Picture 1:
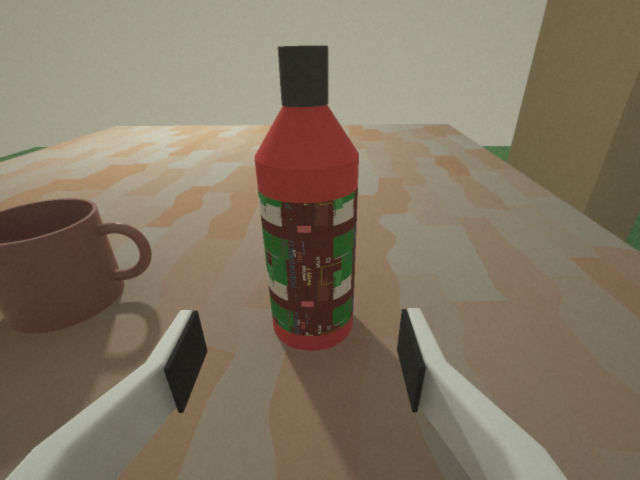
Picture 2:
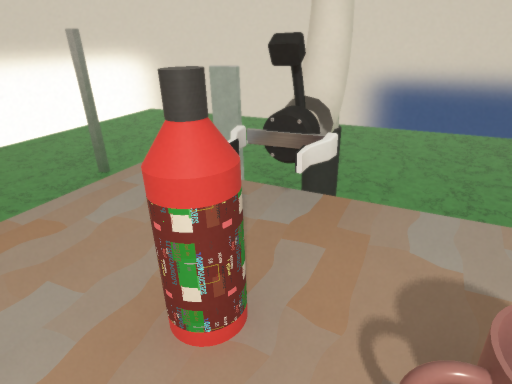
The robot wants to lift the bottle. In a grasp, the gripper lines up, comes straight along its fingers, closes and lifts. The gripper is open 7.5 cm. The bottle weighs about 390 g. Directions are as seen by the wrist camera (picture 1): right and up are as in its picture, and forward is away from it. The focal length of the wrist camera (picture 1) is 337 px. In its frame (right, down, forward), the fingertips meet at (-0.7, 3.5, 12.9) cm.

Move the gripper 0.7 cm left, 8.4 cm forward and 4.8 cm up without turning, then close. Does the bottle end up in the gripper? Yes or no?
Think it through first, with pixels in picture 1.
Open fingertips: (238, 219) and (356, 217)
Their height above the table: 10.4 cm
Way in: clear.
The fingers overlap it by 1.1 cm from their tips.
They meet a corner or a slope.
That's too steep for friction to hold.
Answer: No

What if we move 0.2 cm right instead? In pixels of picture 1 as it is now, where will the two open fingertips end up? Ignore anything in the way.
(209, 330) and (404, 329)

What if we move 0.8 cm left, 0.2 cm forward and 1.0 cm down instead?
(184, 356) and (376, 355)

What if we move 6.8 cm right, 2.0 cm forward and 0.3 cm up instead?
(371, 313) and (542, 311)

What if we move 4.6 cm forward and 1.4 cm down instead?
(233, 333) and (378, 332)
